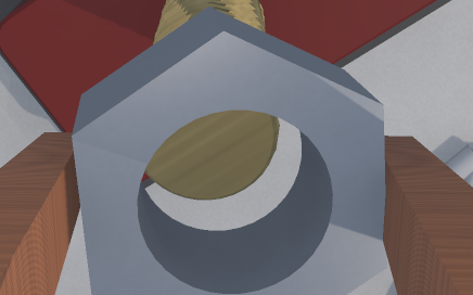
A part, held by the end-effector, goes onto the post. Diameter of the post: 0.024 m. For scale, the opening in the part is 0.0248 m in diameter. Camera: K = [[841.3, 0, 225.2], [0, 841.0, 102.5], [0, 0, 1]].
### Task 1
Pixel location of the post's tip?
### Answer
(203, 136)
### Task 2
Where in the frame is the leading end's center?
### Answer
(220, 153)
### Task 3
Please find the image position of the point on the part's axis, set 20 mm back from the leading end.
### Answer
(235, 203)
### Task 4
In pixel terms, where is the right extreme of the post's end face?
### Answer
(273, 139)
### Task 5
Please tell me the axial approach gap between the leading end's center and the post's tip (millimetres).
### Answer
6.5 mm
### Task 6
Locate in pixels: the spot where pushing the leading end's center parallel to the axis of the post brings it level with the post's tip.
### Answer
(220, 136)
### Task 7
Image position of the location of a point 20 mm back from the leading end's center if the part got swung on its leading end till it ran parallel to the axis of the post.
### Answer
(217, 217)
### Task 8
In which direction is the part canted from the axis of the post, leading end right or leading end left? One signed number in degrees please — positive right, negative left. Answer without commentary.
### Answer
-6
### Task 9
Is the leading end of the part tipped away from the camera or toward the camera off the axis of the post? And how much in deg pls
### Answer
away, 6 degrees
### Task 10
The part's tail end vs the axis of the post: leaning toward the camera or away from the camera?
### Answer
toward
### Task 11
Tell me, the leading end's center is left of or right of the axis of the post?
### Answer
right
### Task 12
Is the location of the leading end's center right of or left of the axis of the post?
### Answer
right
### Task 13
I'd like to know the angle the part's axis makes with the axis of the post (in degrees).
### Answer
9 degrees
